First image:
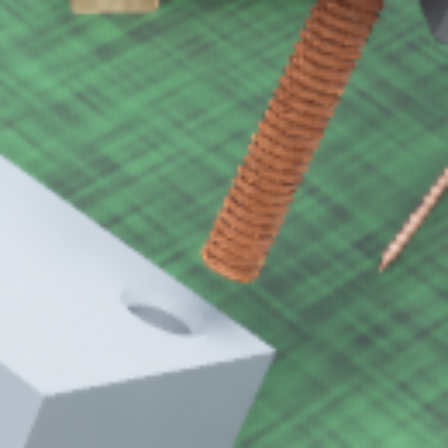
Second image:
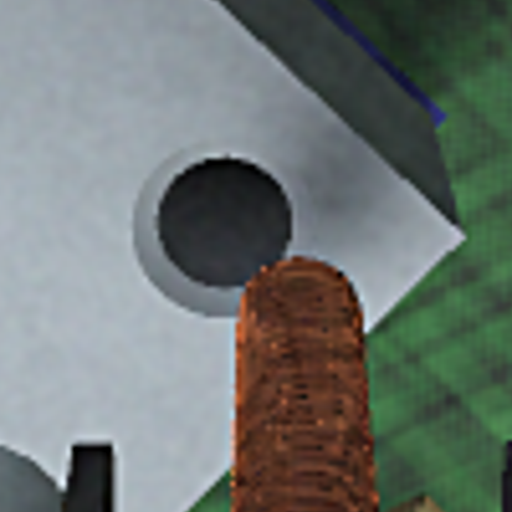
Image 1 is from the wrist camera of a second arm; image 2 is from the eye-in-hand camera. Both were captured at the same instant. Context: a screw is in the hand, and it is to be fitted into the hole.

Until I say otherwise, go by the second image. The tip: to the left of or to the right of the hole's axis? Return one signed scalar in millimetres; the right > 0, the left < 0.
6.1
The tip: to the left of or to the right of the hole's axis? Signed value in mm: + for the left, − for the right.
-6.1
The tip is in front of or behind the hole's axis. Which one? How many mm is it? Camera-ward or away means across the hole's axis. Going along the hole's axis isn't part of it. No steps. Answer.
Behind, 3.1 mm
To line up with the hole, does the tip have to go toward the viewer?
Yes
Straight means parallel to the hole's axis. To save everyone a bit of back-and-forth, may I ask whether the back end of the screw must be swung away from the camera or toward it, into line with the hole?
Toward
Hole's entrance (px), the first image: (163, 311)
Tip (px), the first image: (228, 266)
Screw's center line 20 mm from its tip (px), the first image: (278, 157)
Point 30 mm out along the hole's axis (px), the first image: (234, 145)
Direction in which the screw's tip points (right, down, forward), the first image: [-0.39, 0.75, 0.53]
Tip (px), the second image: (299, 312)
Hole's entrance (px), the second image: (224, 230)
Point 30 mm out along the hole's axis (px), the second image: (217, 347)
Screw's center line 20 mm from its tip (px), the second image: (302, 419)
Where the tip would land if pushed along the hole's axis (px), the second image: (297, 267)
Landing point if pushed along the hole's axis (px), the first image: (199, 331)
